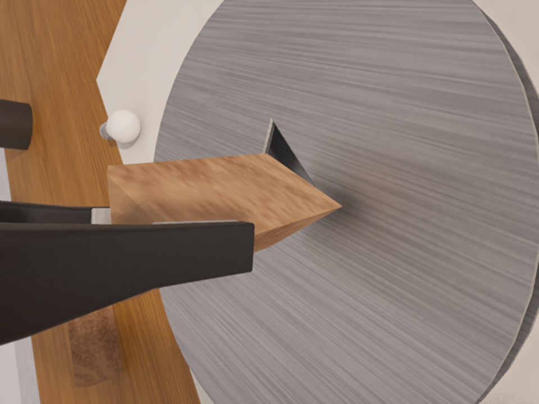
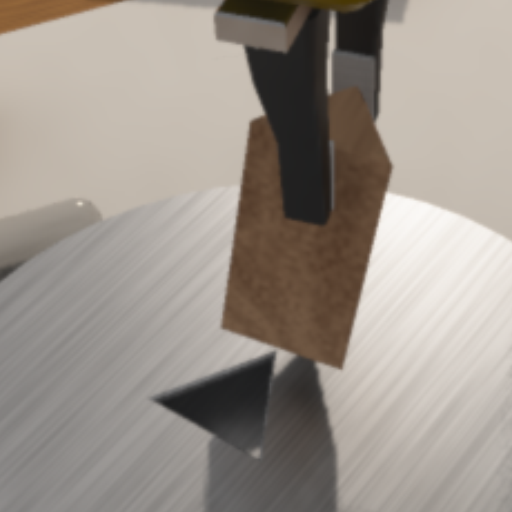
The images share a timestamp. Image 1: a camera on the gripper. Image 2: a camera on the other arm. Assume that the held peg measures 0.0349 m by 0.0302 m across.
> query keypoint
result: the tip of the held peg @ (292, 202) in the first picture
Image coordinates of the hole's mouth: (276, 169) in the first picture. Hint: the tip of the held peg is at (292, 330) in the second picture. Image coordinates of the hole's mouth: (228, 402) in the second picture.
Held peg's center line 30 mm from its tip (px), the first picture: (237, 216)
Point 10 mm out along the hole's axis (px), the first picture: (258, 168)
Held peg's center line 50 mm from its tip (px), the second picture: (323, 175)
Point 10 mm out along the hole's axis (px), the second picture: (225, 378)
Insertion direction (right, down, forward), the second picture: [0.05, 0.59, 0.81]
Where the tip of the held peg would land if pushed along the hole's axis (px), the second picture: (294, 357)
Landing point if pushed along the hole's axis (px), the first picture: (313, 202)
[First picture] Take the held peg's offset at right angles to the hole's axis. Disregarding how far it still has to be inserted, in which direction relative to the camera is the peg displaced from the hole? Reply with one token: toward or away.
toward
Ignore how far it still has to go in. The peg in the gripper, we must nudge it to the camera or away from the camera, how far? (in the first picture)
Away from the camera, 21 mm.
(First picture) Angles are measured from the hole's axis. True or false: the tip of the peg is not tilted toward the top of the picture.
False
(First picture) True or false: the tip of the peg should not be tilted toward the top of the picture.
True
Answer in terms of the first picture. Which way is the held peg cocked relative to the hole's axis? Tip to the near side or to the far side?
Far side
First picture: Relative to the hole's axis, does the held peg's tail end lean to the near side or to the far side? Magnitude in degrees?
Near side, 10°
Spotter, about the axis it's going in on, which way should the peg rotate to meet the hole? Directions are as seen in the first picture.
Clockwise
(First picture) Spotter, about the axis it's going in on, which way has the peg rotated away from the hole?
Counterclockwise
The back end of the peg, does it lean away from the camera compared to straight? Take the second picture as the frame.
Yes
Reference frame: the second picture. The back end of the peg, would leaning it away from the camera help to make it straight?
No
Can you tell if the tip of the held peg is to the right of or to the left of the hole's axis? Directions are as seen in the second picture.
Right
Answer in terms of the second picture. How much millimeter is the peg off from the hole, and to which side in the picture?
20 mm to the right
